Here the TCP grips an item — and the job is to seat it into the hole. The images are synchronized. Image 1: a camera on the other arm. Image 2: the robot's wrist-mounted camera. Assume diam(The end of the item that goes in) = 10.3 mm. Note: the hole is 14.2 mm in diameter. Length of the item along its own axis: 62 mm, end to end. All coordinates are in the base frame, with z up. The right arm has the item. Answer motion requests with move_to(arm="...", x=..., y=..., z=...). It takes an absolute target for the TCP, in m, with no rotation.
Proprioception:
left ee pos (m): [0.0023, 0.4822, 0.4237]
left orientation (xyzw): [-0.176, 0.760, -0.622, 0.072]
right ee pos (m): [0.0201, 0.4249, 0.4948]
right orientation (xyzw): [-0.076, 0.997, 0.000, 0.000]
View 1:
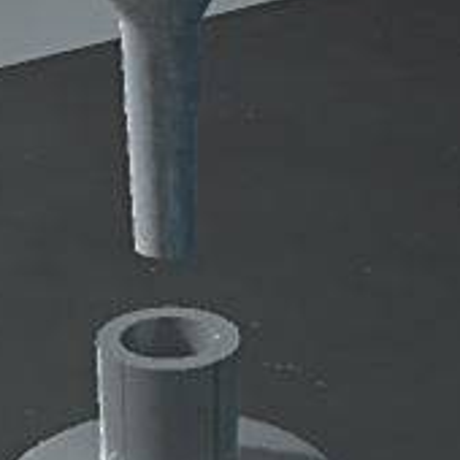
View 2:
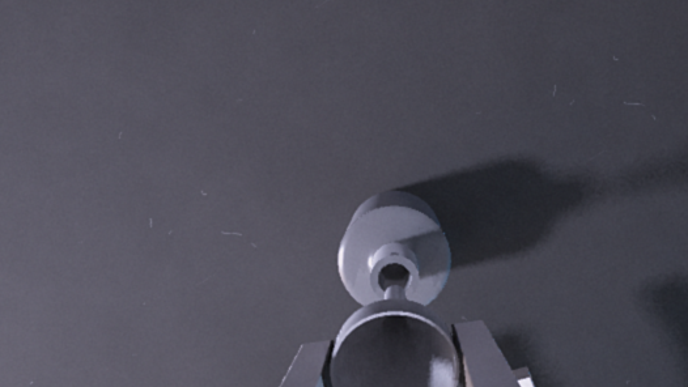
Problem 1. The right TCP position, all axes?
[0.0201, 0.4249, 0.4948]
